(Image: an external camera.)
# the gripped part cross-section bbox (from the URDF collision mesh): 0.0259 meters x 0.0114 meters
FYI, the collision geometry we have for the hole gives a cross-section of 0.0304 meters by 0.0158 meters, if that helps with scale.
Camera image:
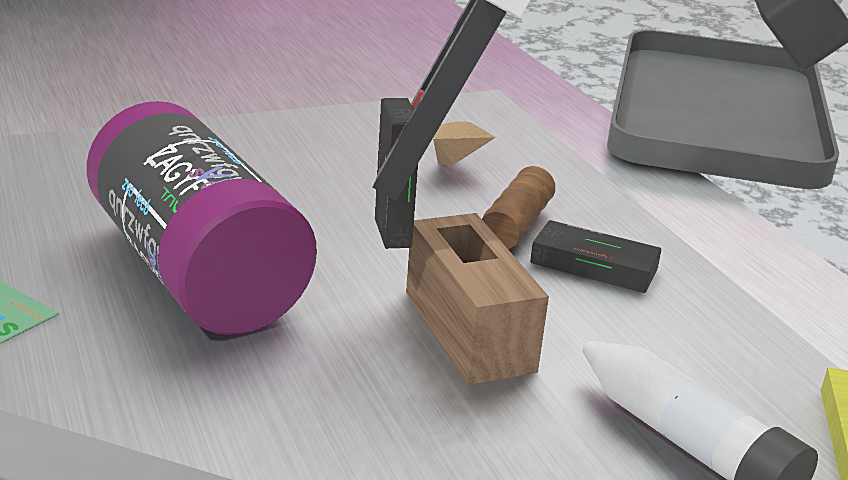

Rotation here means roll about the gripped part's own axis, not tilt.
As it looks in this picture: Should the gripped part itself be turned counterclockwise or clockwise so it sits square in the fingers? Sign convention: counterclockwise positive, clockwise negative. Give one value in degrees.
-20
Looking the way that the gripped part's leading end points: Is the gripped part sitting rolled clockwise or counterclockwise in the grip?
counterclockwise
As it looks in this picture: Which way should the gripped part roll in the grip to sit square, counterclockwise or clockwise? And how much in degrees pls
20° clockwise
